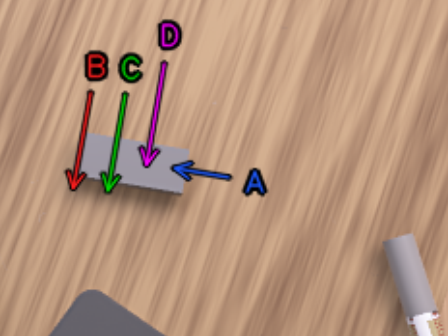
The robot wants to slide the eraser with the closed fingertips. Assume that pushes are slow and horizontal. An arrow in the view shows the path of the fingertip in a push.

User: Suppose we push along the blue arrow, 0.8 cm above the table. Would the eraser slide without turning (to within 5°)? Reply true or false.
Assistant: true
